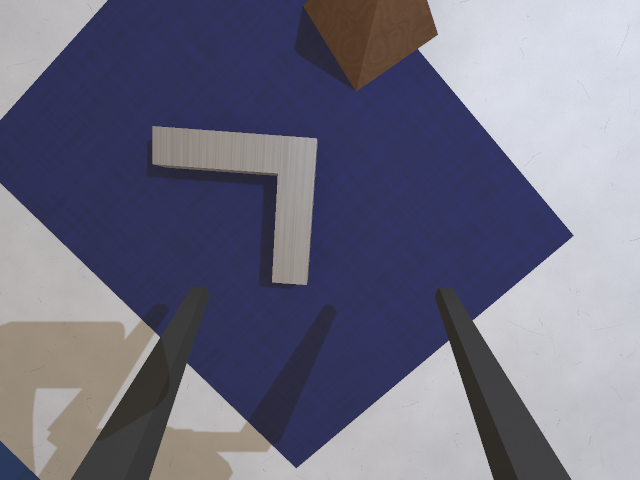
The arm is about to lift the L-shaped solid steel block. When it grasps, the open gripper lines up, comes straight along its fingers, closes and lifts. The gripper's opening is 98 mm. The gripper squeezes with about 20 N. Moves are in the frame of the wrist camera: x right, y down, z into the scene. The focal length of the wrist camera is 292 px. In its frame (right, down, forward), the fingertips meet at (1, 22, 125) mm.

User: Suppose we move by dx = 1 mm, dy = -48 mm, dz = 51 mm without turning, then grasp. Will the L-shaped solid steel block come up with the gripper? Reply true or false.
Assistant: true

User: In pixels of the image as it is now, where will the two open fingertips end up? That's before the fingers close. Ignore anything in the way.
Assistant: (242, 195) and (405, 196)

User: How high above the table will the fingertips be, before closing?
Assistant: 9 mm
